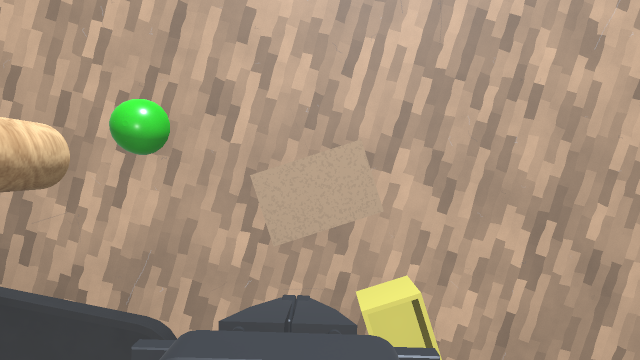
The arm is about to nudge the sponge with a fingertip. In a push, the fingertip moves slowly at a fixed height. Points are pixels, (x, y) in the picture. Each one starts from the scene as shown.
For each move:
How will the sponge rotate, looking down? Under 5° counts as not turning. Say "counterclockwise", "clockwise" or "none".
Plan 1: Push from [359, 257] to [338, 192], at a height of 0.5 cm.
counterclockwise
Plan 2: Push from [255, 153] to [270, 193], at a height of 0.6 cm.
counterclockwise
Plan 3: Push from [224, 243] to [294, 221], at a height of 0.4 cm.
counterclockwise
